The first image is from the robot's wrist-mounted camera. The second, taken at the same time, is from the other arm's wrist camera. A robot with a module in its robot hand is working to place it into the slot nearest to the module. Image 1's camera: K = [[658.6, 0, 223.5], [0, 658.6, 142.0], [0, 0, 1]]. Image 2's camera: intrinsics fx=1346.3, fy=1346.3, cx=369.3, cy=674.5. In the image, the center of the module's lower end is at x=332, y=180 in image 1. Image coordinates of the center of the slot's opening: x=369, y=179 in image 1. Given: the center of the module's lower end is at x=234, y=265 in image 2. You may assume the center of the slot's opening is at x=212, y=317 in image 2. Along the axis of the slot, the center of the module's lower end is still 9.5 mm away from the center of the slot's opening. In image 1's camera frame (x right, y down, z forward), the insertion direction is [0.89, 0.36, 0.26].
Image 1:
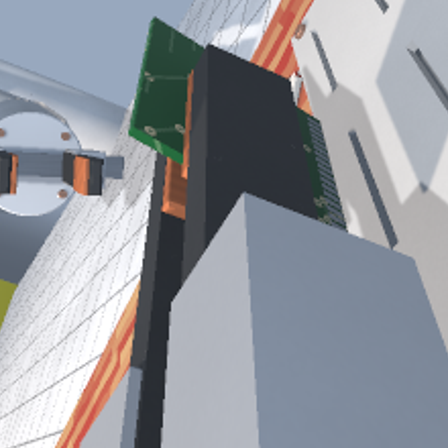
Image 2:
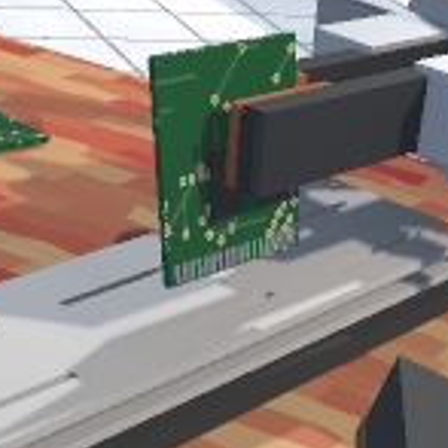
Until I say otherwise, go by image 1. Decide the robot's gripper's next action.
Tilt the module's tail end 8 deg down in the image and 4 deg away from the camera, pivoting on its leading end. Turn it 2 deg counterclockwise, as seen from its tail end. Shift the module 2.8 mm up in the image and 4.9 mm away from the camera. Then push it straight in.
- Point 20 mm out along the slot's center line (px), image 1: x=279, y=142
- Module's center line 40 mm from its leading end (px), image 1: x=144, y=68
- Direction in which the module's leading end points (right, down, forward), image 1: [0.82, 0.48, 0.33]
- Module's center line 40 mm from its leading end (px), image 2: x=225, y=45
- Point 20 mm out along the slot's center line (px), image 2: x=218, y=219
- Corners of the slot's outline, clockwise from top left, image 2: x=141, y=342, x=268, y=291, x=276, y=294, x=150, y=346
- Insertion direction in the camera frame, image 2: [-0.14, 0.77, 0.62]
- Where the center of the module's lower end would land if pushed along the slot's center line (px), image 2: x=231, y=310
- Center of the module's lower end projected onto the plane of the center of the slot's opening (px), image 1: x=375, y=198
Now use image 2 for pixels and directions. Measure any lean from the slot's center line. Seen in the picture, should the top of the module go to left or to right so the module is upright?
right
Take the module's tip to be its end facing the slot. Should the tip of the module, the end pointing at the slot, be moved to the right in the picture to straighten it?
No
